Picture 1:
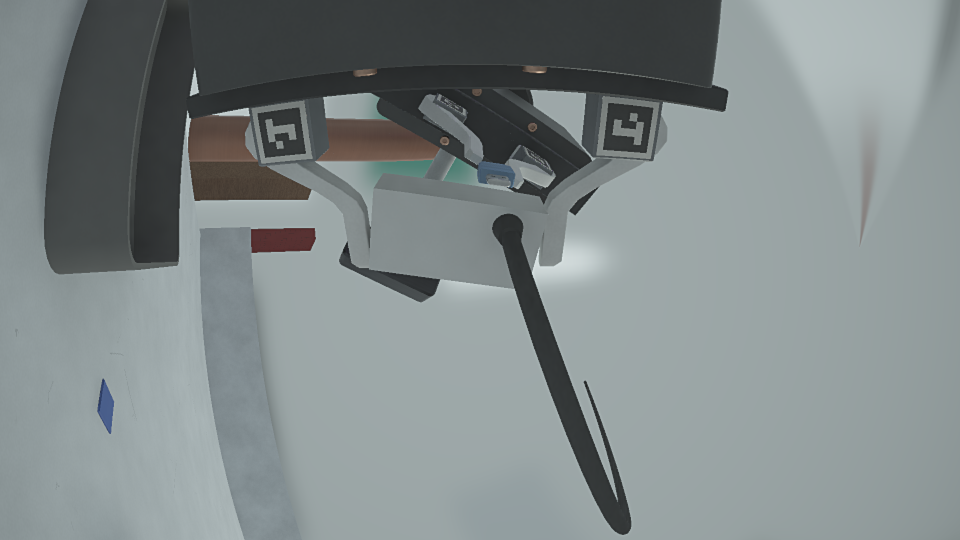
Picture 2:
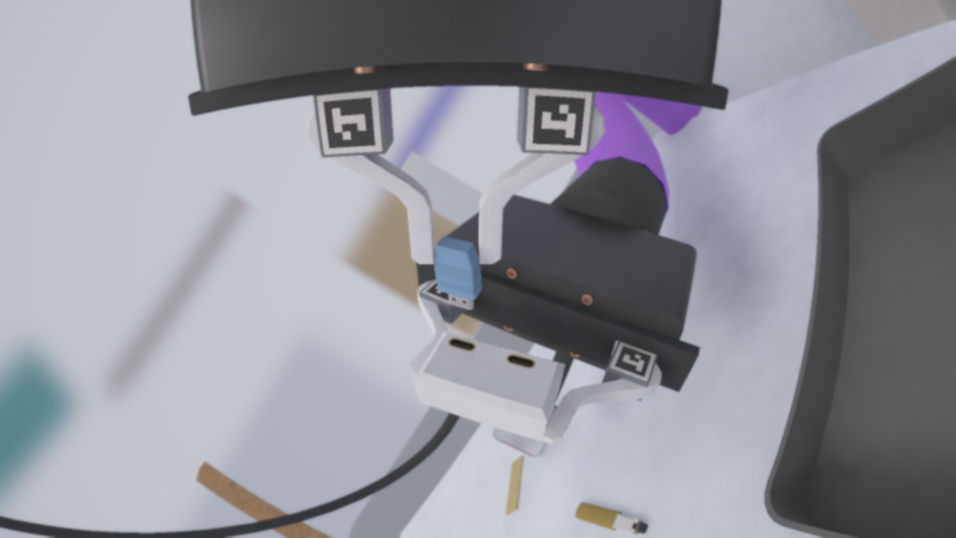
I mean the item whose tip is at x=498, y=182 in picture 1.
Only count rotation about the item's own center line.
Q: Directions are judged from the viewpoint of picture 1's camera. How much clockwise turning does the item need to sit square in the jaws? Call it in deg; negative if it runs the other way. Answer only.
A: 24
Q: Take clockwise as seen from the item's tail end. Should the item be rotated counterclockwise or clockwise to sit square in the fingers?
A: Counterclockwise
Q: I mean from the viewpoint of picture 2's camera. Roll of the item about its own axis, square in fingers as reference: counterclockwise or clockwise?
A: Clockwise
